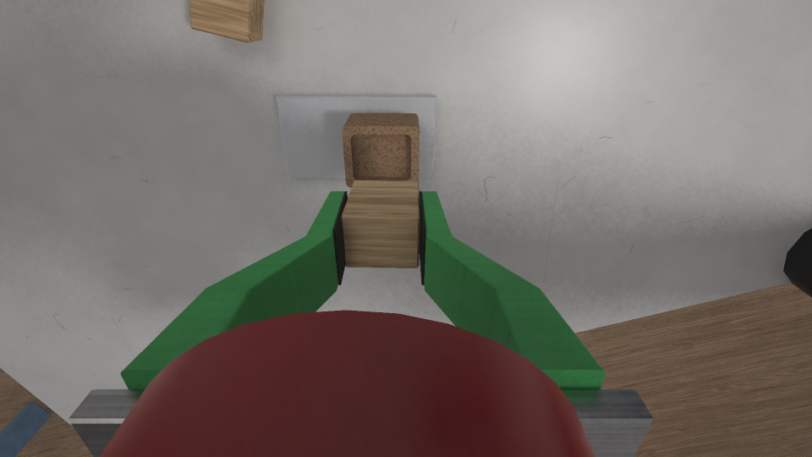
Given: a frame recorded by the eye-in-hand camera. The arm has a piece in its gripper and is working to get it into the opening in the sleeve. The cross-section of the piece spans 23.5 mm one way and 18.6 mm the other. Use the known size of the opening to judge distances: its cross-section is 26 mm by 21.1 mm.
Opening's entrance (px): (381, 158)
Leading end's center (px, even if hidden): (386, 203)
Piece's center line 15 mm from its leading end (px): (383, 222)
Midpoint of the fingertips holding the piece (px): (384, 216)
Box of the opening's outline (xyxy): [350, 134, 411, 180]
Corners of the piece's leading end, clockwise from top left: (355, 181), (417, 181), (416, 224), (358, 223)
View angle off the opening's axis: 19.4 degrees
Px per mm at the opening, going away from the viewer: 2.2
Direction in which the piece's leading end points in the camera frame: [0.03, -0.48, 0.88]
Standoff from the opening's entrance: 33.9 mm
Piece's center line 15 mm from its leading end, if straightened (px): (384, 222)
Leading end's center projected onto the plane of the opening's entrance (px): (390, 170)
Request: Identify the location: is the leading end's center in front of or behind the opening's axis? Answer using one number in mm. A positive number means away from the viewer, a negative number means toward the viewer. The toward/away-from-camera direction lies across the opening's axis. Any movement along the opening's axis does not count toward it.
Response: 5.0
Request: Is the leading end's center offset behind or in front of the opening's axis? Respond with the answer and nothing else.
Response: Behind
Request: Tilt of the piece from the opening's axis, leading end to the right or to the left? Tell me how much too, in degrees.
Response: 1.1 degrees right
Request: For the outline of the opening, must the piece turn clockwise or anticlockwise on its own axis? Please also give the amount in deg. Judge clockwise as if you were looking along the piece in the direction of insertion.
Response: 0.0 degrees
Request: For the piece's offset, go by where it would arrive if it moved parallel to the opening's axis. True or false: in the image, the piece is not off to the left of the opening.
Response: True
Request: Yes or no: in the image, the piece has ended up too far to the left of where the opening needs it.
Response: No
